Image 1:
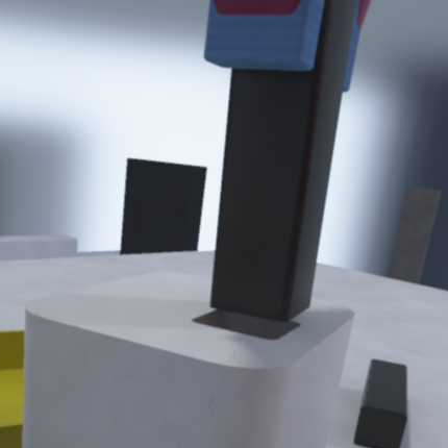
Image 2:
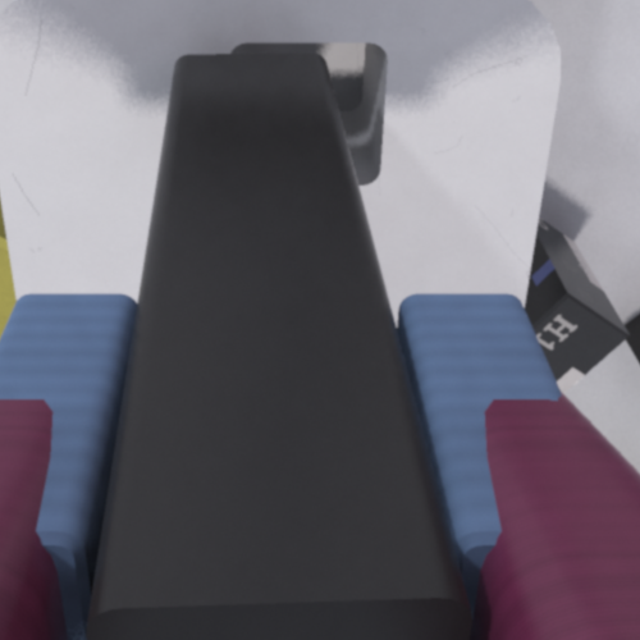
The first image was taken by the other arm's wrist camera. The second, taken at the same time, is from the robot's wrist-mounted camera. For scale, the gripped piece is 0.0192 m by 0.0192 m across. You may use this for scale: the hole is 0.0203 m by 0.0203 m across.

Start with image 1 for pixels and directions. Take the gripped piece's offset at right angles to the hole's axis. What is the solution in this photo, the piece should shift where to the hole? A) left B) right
A
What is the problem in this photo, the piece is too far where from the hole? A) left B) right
B
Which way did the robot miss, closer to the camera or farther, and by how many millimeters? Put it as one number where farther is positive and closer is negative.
+7 mm
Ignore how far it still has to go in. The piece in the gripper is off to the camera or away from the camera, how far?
Away from the camera, 7 mm.
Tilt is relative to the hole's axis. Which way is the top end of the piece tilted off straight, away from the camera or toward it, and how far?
Toward the camera, 2 degrees
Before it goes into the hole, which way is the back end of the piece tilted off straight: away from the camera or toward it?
The back end is tilted 2° toward the camera.
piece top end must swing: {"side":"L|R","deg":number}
{"side":"R","deg":2}
